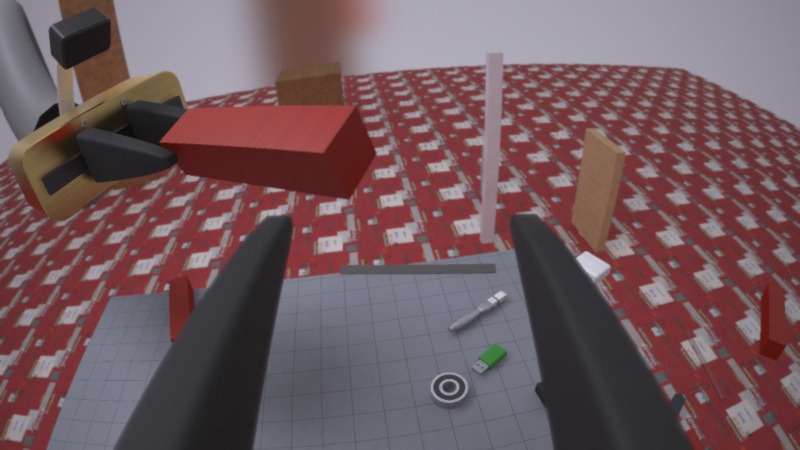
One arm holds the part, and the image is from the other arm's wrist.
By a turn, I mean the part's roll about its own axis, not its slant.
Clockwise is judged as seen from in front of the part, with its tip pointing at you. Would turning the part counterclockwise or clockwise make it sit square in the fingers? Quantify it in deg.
18 deg clockwise

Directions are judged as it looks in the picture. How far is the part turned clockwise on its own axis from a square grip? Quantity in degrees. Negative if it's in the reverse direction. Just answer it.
-18

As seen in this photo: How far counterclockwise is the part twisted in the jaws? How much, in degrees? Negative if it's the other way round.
18

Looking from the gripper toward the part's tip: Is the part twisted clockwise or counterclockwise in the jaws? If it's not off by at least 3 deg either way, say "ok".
Clockwise
